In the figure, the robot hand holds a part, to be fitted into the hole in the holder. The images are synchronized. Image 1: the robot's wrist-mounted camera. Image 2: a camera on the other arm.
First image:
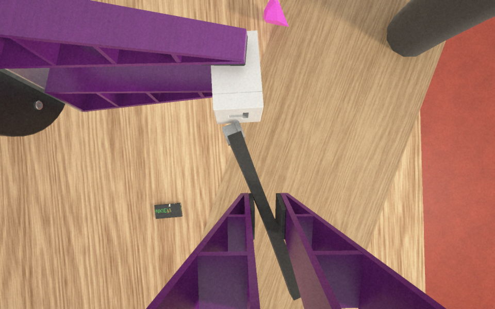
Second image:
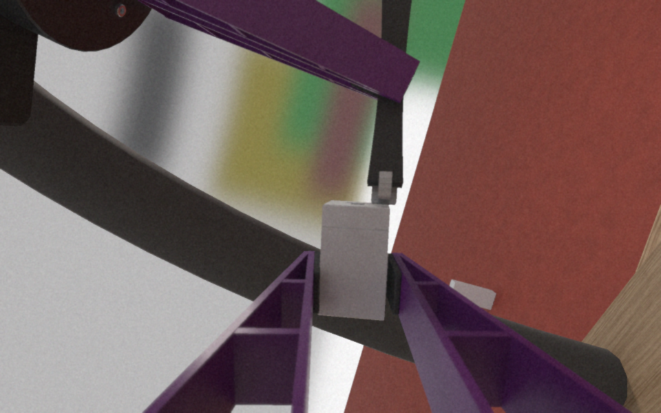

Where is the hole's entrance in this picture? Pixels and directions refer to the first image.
(238, 116)
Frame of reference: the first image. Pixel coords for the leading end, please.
(229, 125)
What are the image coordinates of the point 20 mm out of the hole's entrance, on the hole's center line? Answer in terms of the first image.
(241, 160)
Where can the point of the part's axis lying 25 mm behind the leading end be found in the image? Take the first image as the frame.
(249, 174)
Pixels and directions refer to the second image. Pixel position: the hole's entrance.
(358, 203)
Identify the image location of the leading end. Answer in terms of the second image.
(383, 201)
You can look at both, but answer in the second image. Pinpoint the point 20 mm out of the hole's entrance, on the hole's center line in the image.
(361, 142)
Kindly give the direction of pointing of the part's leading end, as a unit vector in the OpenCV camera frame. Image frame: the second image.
[-0.09, 0.97, -0.23]
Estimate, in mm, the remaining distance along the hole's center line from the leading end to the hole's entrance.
1.3 mm
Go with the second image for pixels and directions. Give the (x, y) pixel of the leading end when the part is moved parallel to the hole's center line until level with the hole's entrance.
(383, 206)
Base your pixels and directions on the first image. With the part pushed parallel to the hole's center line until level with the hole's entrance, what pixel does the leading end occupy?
(229, 122)
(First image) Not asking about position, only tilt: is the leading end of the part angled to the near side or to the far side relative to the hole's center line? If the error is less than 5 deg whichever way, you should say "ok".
ok
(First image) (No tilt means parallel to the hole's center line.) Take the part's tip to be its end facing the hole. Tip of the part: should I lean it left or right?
Right.
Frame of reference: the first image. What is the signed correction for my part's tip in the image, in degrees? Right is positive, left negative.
18°
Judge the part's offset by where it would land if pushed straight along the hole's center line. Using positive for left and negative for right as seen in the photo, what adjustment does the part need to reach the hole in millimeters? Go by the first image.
-4.2 mm
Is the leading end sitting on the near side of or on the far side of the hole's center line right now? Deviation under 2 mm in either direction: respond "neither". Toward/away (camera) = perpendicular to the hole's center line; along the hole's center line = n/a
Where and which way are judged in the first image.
far side
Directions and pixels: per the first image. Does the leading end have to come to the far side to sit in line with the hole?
no
